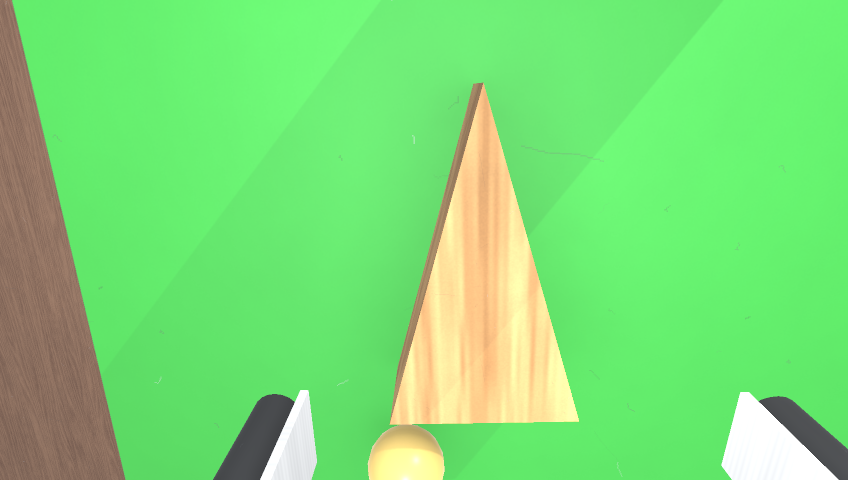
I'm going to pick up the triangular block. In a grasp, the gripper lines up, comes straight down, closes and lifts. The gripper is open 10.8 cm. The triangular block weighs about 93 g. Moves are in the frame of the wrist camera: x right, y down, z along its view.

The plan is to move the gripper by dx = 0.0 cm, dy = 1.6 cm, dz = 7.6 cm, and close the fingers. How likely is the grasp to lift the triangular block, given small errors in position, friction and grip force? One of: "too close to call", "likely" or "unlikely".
likely

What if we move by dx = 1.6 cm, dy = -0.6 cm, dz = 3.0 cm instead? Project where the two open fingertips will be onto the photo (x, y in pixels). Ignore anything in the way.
(384, 371) and (715, 372)

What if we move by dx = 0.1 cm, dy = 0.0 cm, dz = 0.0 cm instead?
(315, 426) and (732, 429)
